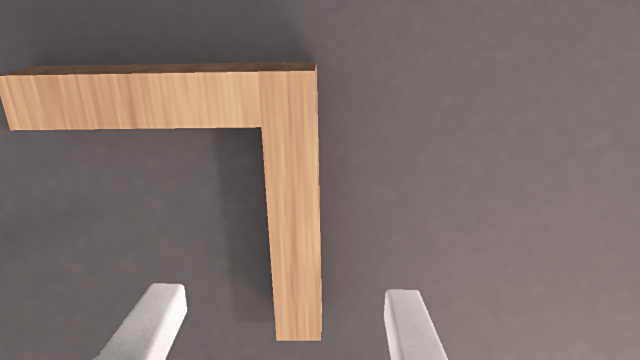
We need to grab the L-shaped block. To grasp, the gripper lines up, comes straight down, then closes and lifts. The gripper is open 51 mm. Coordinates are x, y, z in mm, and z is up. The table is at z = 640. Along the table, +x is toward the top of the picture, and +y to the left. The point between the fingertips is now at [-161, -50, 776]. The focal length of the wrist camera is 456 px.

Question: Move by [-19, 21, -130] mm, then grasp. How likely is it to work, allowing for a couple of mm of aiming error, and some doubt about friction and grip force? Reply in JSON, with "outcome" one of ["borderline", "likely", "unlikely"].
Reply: {"outcome": "borderline"}

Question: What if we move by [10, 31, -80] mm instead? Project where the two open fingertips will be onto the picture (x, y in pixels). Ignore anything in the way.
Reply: [166, 156] and [289, 159]

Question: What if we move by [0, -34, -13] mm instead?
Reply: [318, 270] and [500, 275]
